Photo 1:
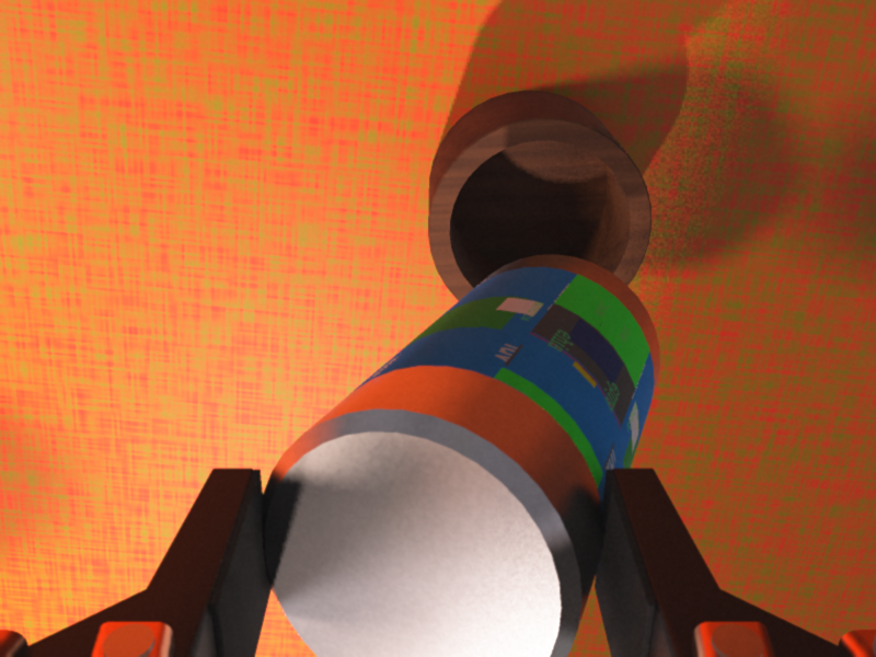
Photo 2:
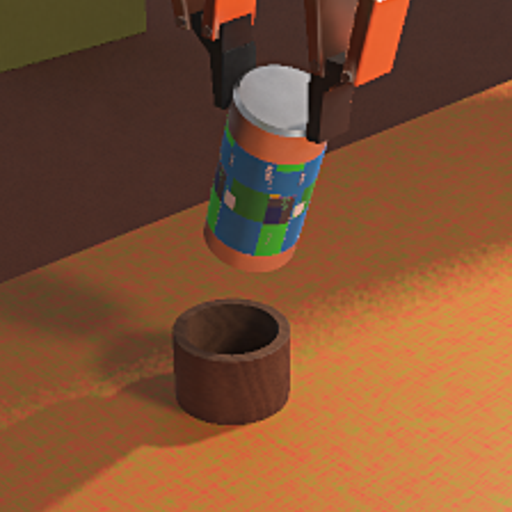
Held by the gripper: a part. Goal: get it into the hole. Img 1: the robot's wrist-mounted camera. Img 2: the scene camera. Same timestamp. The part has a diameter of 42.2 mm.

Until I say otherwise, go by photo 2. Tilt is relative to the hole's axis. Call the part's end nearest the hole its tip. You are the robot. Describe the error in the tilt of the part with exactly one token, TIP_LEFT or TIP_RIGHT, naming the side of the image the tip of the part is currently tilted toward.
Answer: TIP_LEFT
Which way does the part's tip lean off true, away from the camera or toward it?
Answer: Away
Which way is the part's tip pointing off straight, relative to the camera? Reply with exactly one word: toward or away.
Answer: away
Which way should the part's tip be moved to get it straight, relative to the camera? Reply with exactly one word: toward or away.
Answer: toward
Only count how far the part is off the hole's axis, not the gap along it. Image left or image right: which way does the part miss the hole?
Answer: Image right
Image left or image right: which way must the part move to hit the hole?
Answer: Image left
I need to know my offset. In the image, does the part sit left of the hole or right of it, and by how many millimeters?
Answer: Right of it, 8.6 mm
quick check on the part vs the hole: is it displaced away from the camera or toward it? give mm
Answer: away from the camera, 8.7 mm
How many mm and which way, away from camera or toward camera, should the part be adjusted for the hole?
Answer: 8.7 mm toward the camera.
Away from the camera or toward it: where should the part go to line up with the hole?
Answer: Toward it
